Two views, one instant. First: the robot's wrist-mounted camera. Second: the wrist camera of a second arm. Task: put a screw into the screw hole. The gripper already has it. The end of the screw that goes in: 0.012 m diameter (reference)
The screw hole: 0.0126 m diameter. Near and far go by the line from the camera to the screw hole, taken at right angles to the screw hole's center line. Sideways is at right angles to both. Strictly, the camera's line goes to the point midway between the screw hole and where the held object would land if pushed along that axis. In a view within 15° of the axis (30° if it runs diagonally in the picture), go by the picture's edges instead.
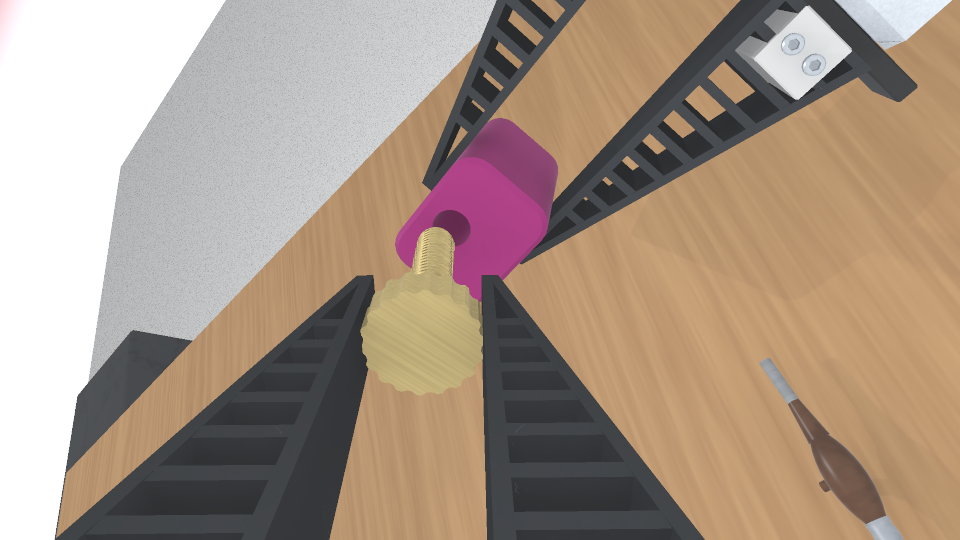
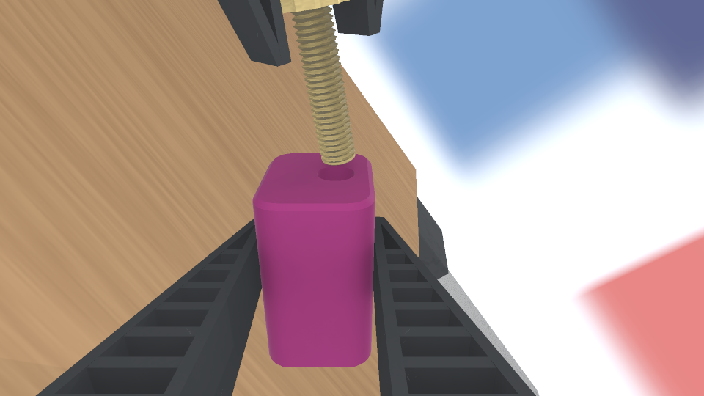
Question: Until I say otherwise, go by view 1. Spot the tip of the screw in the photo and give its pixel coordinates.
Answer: (436, 243)
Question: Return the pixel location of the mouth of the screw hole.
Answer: (451, 228)
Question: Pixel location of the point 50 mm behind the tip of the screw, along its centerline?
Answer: (425, 326)
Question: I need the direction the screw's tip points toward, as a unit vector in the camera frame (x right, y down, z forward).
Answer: [-0.01, -0.44, 0.90]
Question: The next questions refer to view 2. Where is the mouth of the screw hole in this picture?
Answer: (335, 173)
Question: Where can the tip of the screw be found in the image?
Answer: (338, 157)
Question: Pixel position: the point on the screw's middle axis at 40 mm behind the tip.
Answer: (315, 34)
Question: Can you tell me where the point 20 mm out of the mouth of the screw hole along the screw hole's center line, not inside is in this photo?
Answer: (334, 113)
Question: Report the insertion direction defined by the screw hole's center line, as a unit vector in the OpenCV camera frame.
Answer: [0.00, 0.90, 0.43]
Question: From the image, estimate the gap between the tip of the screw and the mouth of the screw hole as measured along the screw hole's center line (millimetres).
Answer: 3.4 mm
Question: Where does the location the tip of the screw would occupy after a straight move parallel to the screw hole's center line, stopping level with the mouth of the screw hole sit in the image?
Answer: (338, 166)
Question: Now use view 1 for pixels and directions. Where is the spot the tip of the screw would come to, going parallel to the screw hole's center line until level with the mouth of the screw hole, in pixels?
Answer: (438, 239)
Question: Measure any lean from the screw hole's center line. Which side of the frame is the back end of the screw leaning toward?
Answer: Right
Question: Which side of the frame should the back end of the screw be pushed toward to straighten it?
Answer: Left
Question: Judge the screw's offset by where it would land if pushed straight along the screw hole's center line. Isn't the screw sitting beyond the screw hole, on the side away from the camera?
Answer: Yes
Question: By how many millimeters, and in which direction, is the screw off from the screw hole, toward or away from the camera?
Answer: 5.7 mm away from the camera
